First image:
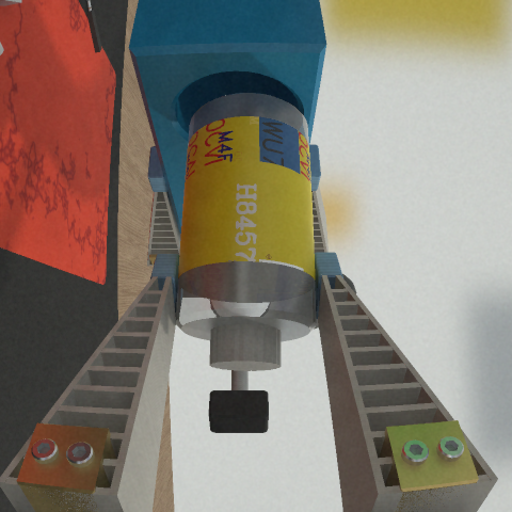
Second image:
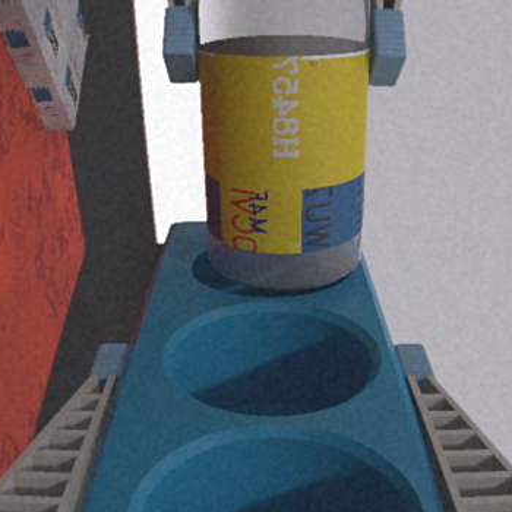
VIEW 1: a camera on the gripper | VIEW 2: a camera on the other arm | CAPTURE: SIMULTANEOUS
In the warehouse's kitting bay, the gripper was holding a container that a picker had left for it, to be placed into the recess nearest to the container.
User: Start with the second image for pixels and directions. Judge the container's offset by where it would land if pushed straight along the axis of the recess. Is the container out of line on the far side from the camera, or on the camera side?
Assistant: On the camera side, 3 mm.

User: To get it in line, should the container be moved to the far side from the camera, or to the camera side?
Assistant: To the far side from the camera, 3 mm.

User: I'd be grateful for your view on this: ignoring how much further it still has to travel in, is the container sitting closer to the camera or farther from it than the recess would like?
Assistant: closer

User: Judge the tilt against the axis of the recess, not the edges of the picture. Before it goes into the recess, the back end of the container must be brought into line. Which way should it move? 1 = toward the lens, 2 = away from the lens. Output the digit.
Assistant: 2

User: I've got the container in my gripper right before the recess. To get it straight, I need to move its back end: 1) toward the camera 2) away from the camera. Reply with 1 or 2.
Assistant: 2

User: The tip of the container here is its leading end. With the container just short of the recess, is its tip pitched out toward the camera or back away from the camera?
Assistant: Back away from the camera

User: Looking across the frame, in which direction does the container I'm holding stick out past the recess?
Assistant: To the right.

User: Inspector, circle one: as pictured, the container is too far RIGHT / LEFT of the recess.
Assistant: Right
